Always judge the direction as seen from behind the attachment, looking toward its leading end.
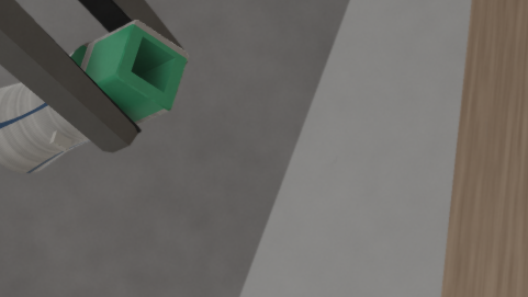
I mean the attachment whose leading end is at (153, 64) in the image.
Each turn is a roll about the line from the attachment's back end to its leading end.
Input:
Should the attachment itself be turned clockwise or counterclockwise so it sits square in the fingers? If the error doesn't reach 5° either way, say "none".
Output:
counterclockwise
